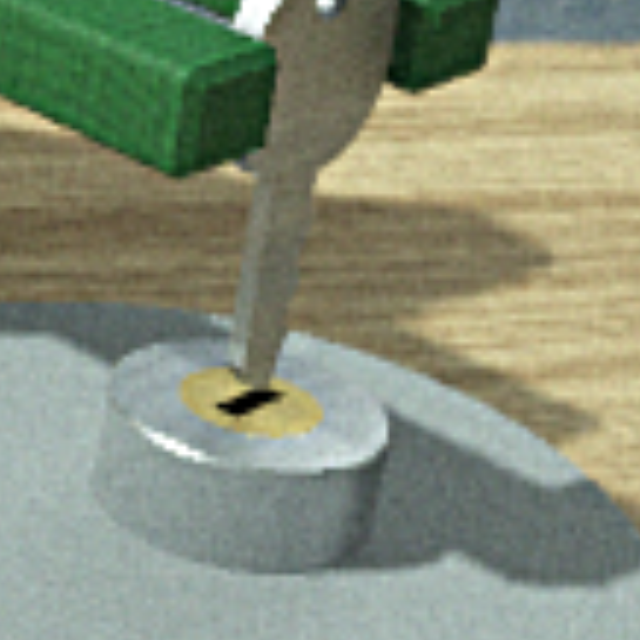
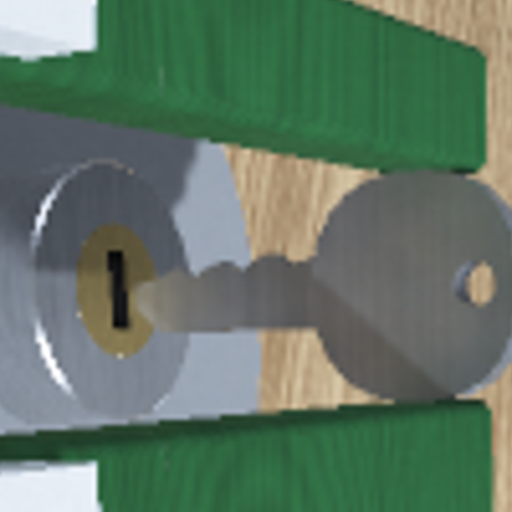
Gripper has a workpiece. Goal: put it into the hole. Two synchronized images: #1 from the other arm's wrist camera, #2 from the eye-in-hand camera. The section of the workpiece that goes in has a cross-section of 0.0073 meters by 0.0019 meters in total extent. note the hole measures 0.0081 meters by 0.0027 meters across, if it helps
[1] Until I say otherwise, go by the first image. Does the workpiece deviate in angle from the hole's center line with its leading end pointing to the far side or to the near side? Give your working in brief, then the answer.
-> If it were straight, the workpiece would be seen about 65° from end-on
It's seen about 62° from end-on
Its tail end leans 65 - 62 = 3° to the near side, so its leading end points to the far side
Final answer: Far side
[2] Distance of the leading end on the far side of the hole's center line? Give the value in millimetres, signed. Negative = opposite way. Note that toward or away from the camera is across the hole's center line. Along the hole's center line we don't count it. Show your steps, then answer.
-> The first image: leading end at [255, 383], hole at [249, 401]
The second image: leading end at [141, 296], hole at [118, 290]
Let g be the gap along the axis, d the offset away from the first image's camera, and s the offset to the right in the first image
s ≈ 0.1 mm
In the first image it looks 1.7 mm out along the axis: 0.91 g + 0.42 d = 1.7
In the second image it looks 0.9 mm across the axis (down is positive): -0.89 d - 0.46 s = 0.9
Solving: g = 2.4 mm, d = -1.1 mm
Final answer: -1.1
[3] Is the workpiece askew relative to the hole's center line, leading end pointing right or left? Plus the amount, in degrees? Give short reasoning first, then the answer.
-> Leading end at [255, 383]
30 mm back along its center line: [306, 74]
If it were straight, that would be at [318, 69]
The difference has a component of 10.0 px left
At about 11.82 px/mm, that's 10.0 / 11.82 = 0.8 mm
Its tail end leans asin(0.8 / 30) = 2° that way, so its leading end points right
Final answer: 2 deg right
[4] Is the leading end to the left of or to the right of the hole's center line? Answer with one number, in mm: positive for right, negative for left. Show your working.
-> Leading end at [255, 383], hole at [249, 401]
Gap along the axis ≈ 2.3 mm
Pushed straight in, it lands at [250, 407]
Its miss has a component of 1.6 px right
Scale that way ≈ 11.12 px/mm
Offset = 1.6 / 11.12 = 0.1 mm
Final answer: +0.1
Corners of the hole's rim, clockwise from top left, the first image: [212, 407], [263, 385], [286, 396], [235, 419]
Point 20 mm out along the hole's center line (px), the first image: [290, 198]
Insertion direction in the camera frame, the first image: [-0.13, 0.92, 0.37]
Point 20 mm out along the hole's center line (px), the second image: [285, 269]
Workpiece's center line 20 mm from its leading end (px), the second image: [312, 289]
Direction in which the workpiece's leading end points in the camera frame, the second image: [-0.94, 0.03, 0.33]
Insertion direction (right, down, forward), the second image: [-0.94, 0.09, 0.34]
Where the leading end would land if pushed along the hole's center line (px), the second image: [123, 298]
